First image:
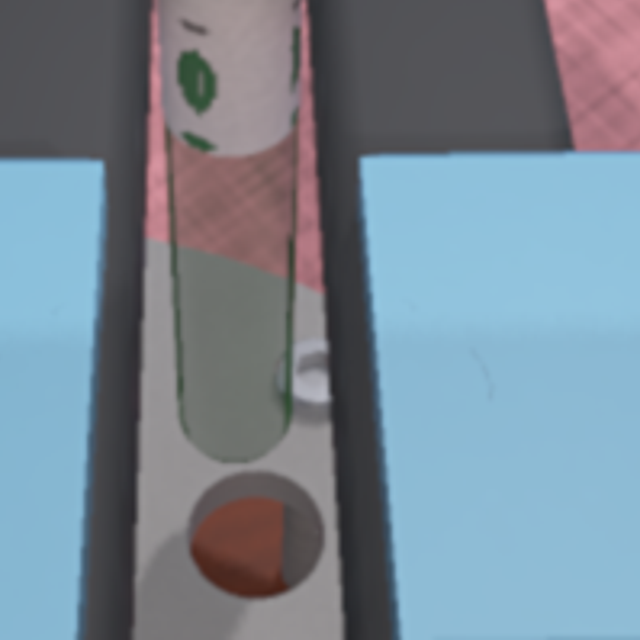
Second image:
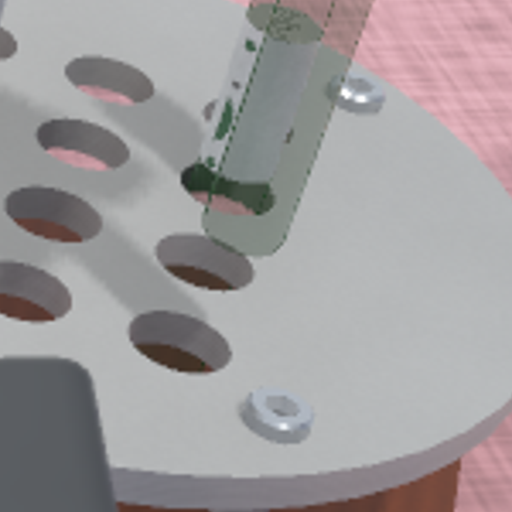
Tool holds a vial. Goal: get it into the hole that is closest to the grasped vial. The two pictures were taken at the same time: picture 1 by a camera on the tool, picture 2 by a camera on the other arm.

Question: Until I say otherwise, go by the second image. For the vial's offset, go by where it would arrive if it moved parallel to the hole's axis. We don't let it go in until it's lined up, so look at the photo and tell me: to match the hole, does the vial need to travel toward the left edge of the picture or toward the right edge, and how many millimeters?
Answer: Toward the left edge, 2.1 mm
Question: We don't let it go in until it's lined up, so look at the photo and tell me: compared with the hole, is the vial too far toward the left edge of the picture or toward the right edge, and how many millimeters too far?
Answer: Toward the right edge, 2.1 mm
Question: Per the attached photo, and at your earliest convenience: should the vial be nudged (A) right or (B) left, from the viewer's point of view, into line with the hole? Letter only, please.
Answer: B
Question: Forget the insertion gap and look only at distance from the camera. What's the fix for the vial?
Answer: Move it toward the camera.
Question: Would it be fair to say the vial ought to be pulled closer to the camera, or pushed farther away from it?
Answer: pulled
